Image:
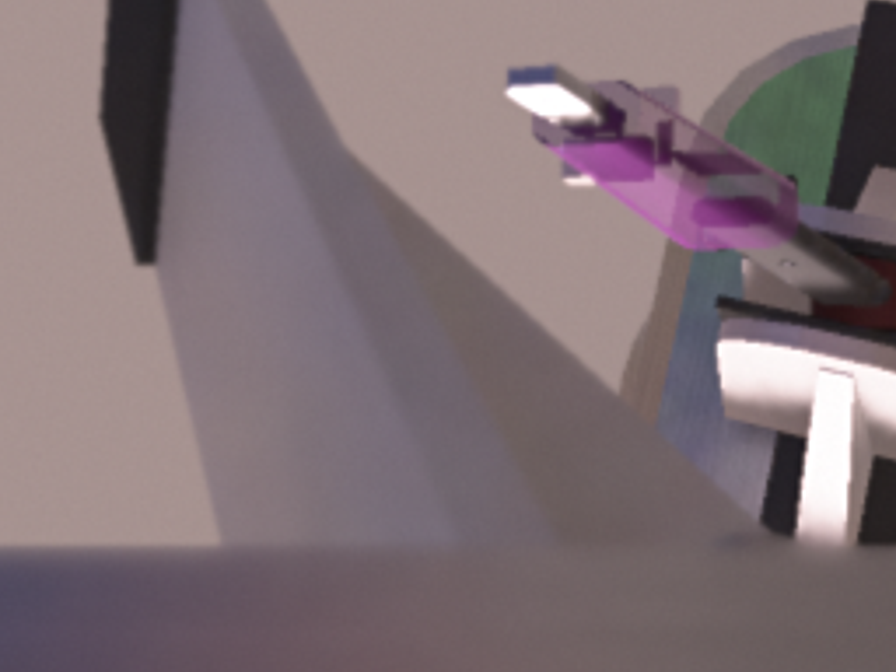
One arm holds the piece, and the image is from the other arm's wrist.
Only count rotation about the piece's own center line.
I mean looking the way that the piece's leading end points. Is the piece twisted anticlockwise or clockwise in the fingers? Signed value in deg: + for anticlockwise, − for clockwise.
-11

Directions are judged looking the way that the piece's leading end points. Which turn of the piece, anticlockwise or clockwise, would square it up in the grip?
anticlockwise

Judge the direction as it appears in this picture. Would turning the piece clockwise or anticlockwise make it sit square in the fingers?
clockwise
